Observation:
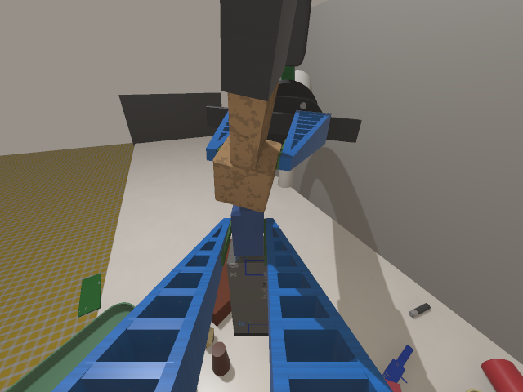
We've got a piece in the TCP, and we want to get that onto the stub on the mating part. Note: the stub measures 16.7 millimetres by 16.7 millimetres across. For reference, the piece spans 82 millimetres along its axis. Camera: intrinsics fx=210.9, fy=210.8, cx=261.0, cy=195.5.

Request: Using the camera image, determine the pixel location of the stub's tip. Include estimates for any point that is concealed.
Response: [248, 204]

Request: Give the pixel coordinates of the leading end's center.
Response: [245, 189]

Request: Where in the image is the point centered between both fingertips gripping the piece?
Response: [247, 159]

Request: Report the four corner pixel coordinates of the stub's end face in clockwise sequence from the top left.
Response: [237, 198], [260, 198], [260, 210], [234, 210]

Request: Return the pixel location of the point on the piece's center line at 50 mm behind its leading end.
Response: [259, 62]

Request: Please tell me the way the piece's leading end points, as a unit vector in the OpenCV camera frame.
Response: [-0.13, 0.68, 0.73]

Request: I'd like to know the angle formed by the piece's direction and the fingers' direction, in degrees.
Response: 109°

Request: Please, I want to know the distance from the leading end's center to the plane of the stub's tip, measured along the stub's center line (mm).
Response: 15.0 mm

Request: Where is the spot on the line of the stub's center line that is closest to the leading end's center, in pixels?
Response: [247, 178]

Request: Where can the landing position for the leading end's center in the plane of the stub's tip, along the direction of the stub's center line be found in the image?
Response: [247, 217]

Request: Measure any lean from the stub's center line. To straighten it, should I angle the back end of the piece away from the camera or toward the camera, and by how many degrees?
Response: Away from the camera, 19 degrees

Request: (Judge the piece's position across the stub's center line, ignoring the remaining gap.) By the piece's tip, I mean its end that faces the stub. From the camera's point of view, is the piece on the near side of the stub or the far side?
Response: The near side.

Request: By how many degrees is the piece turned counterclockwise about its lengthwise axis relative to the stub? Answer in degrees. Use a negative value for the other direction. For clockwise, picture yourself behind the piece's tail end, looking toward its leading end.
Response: -12

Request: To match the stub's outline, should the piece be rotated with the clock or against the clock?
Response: against
